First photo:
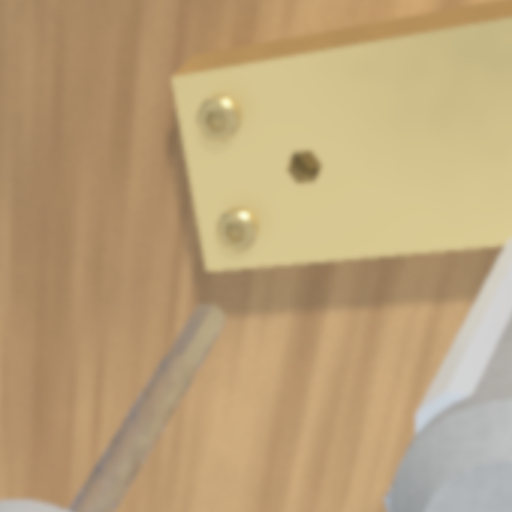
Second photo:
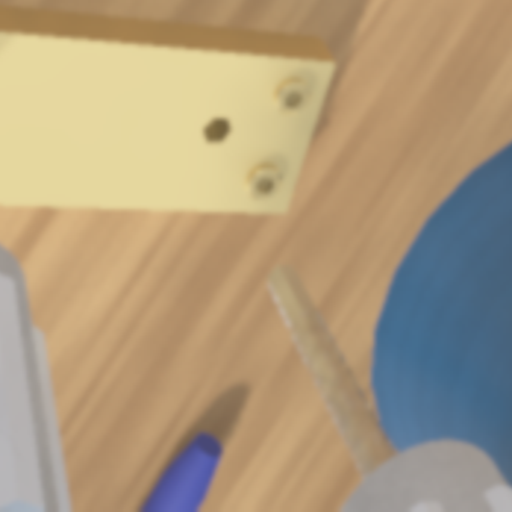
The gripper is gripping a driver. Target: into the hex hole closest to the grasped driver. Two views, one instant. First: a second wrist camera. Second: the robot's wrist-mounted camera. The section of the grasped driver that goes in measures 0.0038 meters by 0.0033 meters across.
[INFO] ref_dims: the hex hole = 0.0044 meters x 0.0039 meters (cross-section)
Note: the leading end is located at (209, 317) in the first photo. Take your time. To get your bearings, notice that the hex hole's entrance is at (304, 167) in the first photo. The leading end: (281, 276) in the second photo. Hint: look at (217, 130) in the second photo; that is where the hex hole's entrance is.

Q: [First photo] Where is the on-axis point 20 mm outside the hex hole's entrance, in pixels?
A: (248, 235)
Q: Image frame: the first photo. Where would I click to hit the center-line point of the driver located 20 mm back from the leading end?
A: (141, 428)
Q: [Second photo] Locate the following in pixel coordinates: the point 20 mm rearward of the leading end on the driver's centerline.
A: (334, 379)
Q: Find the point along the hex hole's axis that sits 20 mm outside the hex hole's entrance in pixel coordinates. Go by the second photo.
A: (250, 214)
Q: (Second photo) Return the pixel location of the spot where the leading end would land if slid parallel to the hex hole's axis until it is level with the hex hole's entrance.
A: (216, 116)
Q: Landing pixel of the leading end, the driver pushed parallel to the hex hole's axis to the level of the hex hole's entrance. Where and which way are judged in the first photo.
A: (313, 184)
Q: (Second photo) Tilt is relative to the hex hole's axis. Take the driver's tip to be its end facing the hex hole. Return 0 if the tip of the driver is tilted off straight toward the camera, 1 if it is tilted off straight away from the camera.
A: 1
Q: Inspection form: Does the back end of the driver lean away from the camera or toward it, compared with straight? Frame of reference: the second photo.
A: The back end leans 4.8° toward the camera.
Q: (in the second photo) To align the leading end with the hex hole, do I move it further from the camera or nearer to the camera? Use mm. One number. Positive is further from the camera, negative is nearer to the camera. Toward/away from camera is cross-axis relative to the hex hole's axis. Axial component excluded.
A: 2.3
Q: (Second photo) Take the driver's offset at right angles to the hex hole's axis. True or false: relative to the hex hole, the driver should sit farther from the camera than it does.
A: True
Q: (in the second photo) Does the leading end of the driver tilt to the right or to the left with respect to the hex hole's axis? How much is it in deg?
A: left, 3.2°
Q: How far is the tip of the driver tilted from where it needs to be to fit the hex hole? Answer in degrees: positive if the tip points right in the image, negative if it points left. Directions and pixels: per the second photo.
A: -3.2°
